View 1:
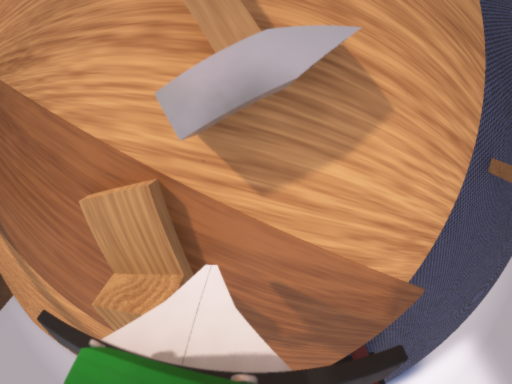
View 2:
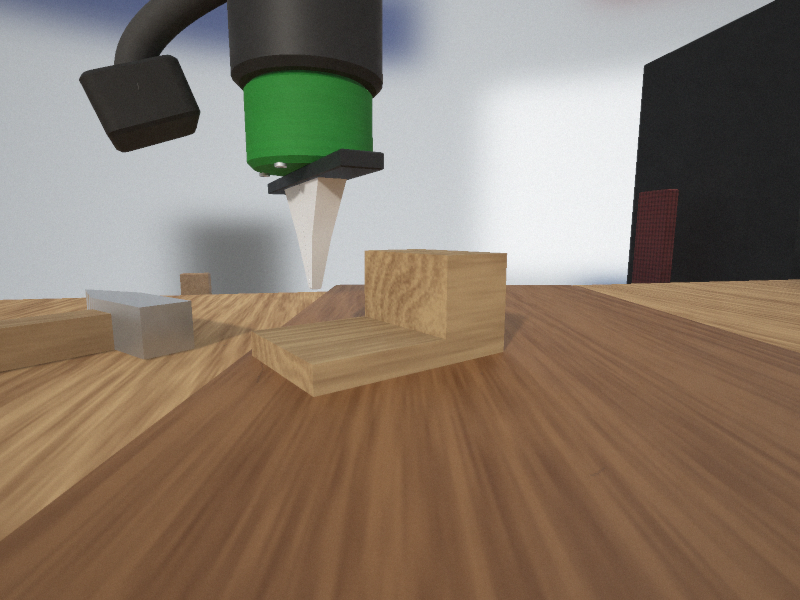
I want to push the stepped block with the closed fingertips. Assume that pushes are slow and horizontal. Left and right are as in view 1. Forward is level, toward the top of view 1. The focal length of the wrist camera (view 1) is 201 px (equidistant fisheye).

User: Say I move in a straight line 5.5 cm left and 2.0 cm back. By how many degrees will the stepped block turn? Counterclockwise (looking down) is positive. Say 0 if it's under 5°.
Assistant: 0
